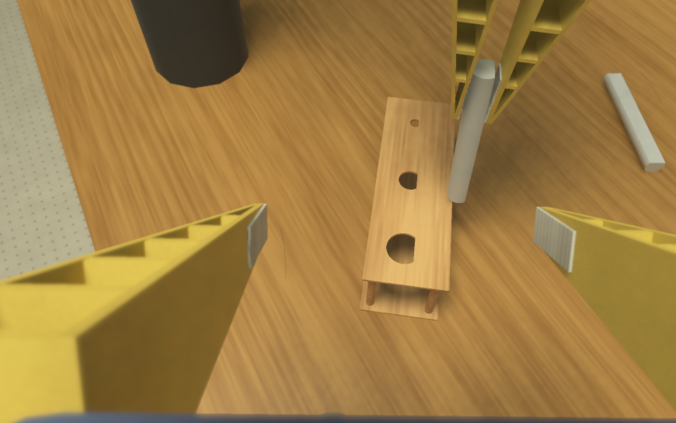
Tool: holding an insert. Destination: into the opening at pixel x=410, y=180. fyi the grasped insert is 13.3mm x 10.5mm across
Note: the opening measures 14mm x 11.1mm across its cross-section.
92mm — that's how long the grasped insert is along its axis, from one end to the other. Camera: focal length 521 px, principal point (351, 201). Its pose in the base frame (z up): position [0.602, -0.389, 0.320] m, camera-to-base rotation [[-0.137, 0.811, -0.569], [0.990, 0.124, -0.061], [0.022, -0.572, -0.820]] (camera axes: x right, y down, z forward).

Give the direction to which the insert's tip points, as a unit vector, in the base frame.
[0.01, 0.06, -1.00]
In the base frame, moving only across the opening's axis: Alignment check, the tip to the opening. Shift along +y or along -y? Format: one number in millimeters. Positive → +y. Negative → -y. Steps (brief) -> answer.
Move right ≈ -29.3 mm, along [0.15, 0.99, 0.00]
Move to the far side ≈ 4.1 mm, along [-0.99, 0.15, 0.00]
y: -29.3 × 0.99 + 4.1 × 0.15 = -28.4 mm
Final answer: -28.4
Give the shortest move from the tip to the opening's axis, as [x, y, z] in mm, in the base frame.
[-8.3, -28.4, 0.0]
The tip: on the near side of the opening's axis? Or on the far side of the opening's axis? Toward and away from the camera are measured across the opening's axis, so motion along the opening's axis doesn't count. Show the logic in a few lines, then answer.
Tip at (458, 193), opening at (410, 180)
Gap along the axis ≈ 3.5 mm
Pushed straight in, it lands at (457, 197)
Its miss has a component of 5.4 px to the near side
Scale that way ≈ 1.33 px/mm
Offset = 5.4 / 1.33 = 4.1 mm
Final answer: near side
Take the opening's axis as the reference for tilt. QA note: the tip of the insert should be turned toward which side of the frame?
Left
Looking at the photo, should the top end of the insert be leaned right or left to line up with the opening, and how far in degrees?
Right, 3°
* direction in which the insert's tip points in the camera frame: [0.03, 0.58, 0.81]
